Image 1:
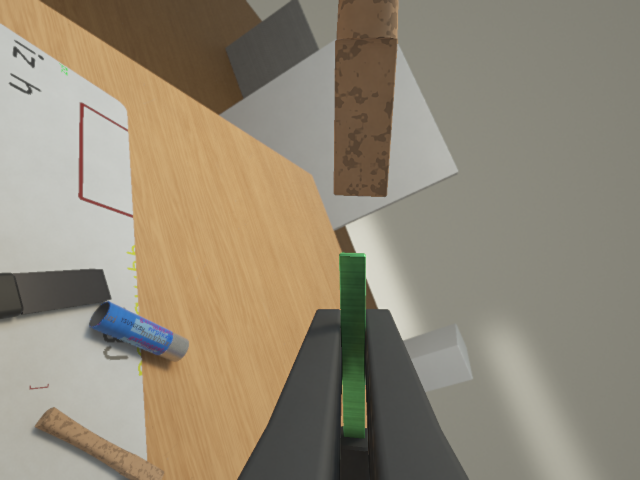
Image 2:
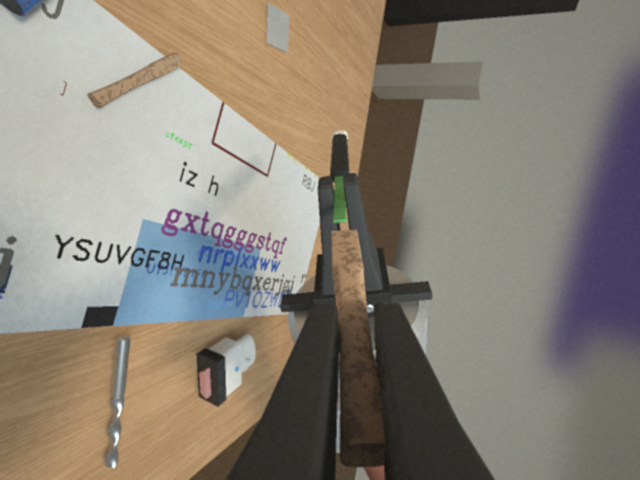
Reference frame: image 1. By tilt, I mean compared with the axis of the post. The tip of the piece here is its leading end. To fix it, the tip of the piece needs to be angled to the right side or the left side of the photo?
It needs to be angled to the right side.
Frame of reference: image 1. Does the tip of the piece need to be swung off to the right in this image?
Yes.
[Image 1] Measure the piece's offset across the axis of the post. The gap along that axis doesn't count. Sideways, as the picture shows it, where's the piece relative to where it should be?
Too far right
